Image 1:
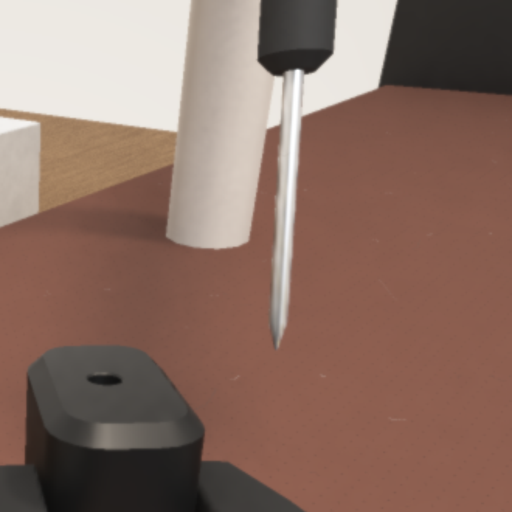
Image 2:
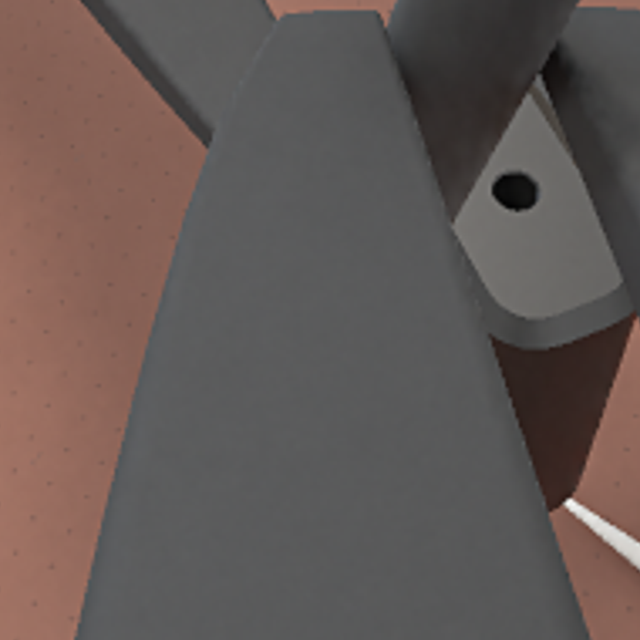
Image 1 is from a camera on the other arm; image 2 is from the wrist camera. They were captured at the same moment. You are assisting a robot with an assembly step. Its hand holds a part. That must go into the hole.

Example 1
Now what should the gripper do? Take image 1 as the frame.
Swing the part's tail end 4.0° right and 11.9° to the near side, pivoting on its tip. Move the part 24 mm left and 18 mm to the near side. Then slide it straight in.
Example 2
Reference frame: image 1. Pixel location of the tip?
(276, 349)
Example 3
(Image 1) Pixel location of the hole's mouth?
(104, 378)
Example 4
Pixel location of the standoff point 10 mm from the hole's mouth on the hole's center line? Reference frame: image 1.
(109, 310)
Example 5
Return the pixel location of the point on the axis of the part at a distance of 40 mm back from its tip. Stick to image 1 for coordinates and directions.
(293, 71)
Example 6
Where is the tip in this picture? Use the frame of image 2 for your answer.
(322, 352)
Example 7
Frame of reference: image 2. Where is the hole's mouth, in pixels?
(516, 190)
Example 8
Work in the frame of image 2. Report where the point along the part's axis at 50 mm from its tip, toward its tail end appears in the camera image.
(391, 202)
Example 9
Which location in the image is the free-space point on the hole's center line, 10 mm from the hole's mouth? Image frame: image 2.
(525, 143)
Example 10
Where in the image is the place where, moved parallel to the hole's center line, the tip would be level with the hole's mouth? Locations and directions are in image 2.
(322, 355)
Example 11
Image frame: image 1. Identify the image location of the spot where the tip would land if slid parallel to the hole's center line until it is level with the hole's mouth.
(275, 353)
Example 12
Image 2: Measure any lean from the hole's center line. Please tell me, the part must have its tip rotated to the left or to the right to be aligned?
To the right.
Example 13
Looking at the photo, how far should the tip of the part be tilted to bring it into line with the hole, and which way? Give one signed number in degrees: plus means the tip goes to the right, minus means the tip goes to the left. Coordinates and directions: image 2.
6.9°
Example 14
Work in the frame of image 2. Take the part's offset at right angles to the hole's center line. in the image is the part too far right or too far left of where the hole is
too far left
